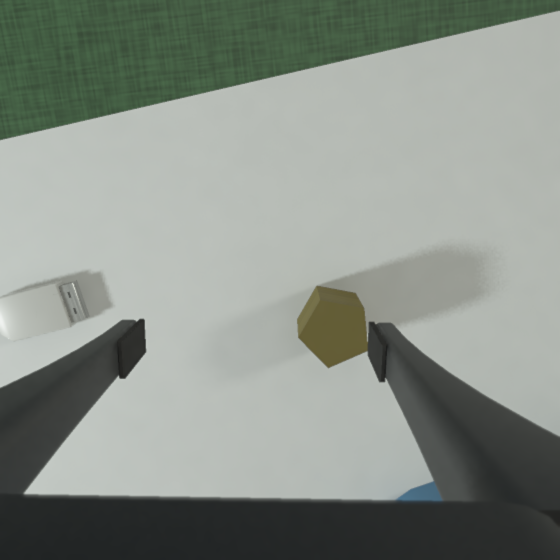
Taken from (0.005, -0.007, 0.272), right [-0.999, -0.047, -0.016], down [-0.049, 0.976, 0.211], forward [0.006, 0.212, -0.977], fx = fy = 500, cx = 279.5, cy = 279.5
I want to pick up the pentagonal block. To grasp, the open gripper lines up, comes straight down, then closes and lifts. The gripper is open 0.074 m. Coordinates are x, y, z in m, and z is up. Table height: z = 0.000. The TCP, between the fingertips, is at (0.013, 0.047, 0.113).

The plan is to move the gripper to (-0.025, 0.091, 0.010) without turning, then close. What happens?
A finger catches its edge, and pushes it aside.

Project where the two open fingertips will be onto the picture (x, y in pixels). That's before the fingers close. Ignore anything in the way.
(266, 354) and (400, 356)

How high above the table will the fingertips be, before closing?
0.010 m

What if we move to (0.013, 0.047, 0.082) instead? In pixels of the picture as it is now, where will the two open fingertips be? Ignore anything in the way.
(166, 310) and (353, 312)

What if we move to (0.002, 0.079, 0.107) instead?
(180, 414) and (386, 417)
